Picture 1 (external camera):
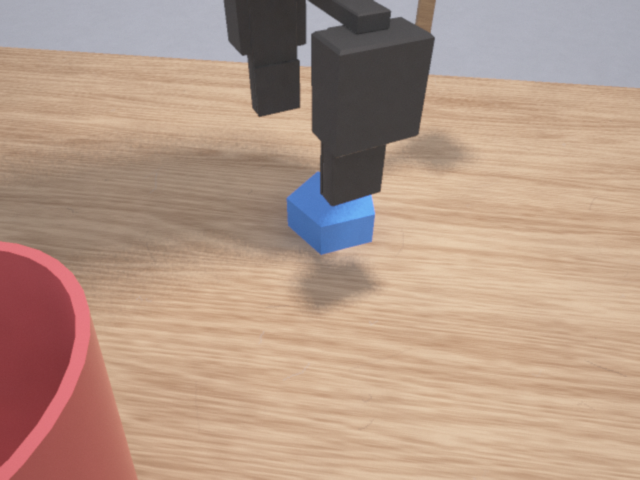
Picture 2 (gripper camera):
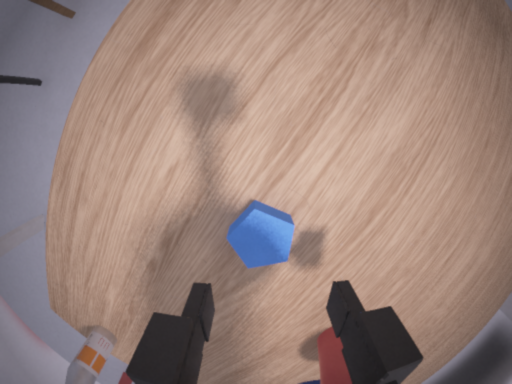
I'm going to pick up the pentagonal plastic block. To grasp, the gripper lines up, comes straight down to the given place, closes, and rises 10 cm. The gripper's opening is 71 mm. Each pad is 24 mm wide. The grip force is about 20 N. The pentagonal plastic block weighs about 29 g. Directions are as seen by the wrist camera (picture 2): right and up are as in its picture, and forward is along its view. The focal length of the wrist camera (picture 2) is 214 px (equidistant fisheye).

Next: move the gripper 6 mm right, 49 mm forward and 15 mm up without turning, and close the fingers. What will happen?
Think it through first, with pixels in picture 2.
Open fingertips: (230, 251) and (318, 250)
Their height above the table: 9 mm
Way in: clear.
The fingers overlap it by 12 mm from their tips.
Width at the pads: 40 mm
Once gripped, the pads press on it about 20° from head-on.
Weight: about 29 g
Center of mass: (262, 235), 14 mm horizontally from the middle of where it's gripped
The pads can hold that.
Answer: It's held firmly, and lifts cleanly.

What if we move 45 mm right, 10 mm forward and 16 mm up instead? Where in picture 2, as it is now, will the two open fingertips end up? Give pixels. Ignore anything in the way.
(286, 268) and (384, 260)

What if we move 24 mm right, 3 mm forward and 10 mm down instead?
(253, 309) and (358, 301)
